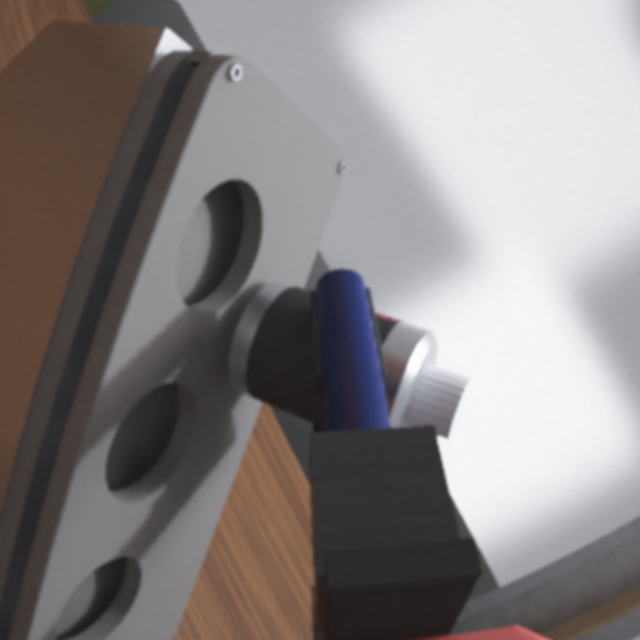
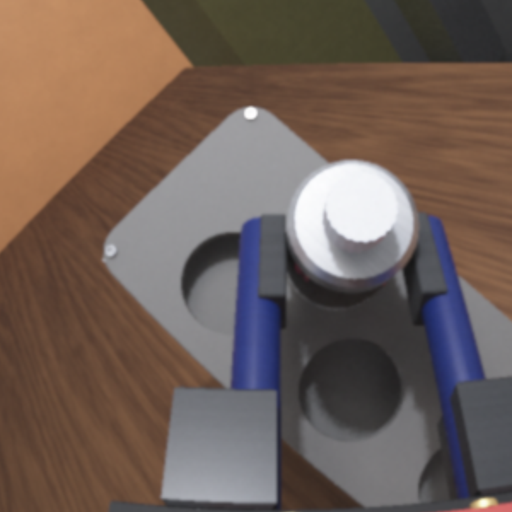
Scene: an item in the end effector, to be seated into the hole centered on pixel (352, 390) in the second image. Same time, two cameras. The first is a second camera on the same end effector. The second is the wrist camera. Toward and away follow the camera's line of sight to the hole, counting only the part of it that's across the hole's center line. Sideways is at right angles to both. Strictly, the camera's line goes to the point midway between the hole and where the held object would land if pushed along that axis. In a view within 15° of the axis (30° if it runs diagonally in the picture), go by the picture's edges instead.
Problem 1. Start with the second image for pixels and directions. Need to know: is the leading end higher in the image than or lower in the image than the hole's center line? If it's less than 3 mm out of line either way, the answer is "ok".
Higher
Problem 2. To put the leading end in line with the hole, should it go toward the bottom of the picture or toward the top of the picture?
Down
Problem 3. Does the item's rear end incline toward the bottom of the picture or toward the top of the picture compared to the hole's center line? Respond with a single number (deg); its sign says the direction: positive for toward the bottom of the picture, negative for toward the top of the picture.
-3
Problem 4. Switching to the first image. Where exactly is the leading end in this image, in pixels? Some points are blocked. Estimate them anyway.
[256, 335]
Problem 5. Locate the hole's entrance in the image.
[154, 443]
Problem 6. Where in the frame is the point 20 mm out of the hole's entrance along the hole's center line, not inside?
[215, 479]
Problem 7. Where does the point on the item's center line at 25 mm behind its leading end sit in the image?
[333, 364]
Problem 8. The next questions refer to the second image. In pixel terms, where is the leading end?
[335, 260]
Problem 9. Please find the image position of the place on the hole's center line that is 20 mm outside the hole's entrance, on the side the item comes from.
[360, 395]
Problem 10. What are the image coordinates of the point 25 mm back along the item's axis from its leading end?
[344, 243]
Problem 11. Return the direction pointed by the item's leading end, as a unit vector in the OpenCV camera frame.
[-0.03, 0.41, 0.91]
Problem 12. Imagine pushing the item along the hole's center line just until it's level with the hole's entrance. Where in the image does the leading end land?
[334, 261]
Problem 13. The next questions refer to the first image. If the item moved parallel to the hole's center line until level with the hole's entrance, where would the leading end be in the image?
[250, 332]
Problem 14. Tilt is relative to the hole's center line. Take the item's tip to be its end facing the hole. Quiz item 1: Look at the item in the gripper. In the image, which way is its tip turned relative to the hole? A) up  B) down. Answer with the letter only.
B
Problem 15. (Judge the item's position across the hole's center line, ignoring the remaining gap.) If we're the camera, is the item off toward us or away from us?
away from us
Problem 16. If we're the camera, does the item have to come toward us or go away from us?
toward us
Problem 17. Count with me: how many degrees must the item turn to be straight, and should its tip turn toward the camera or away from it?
2 degrees, away from the camera.
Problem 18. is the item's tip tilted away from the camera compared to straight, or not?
no
